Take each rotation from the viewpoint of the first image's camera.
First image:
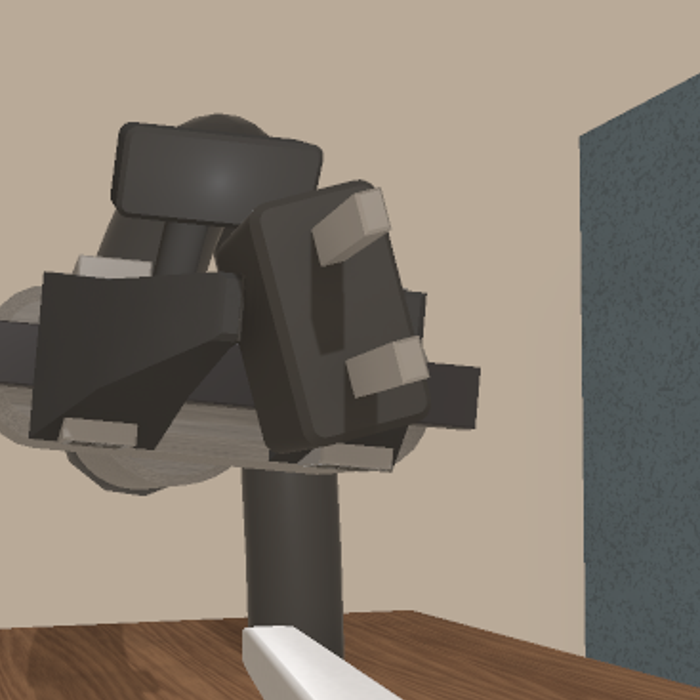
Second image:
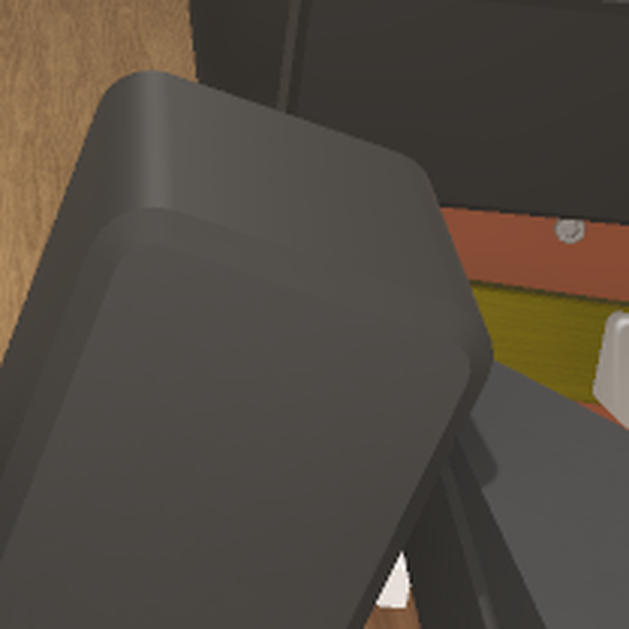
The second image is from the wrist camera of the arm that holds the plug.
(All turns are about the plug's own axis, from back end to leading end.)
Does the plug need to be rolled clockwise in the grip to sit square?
Yes
